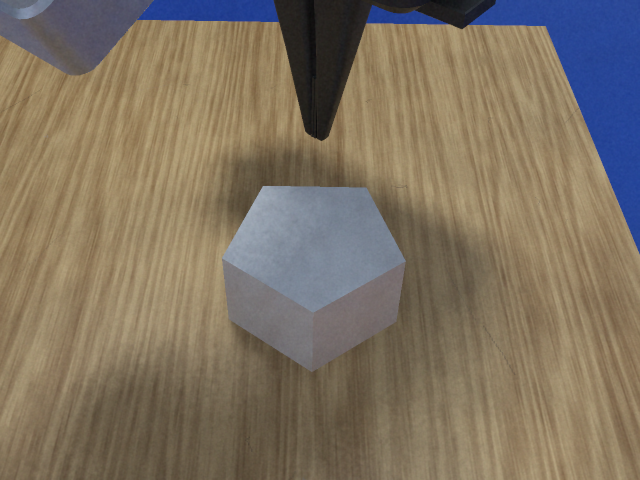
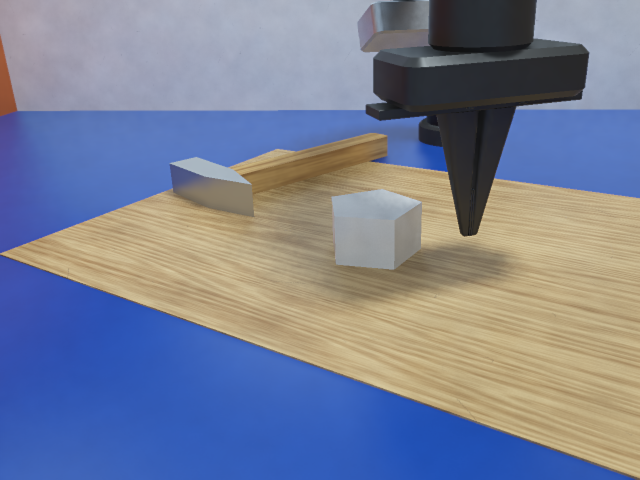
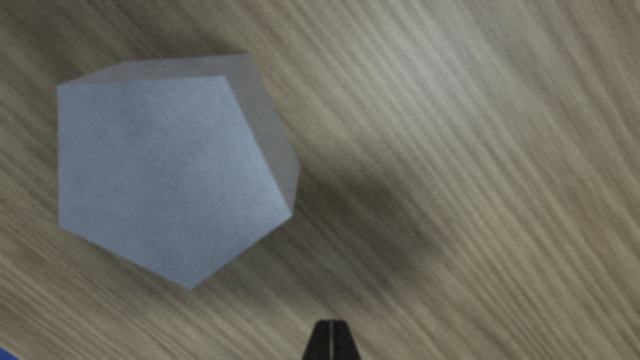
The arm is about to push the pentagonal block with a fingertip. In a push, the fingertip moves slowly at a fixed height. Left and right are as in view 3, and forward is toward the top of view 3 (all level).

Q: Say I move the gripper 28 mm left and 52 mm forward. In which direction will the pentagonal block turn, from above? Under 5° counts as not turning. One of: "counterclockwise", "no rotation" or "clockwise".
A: counterclockwise
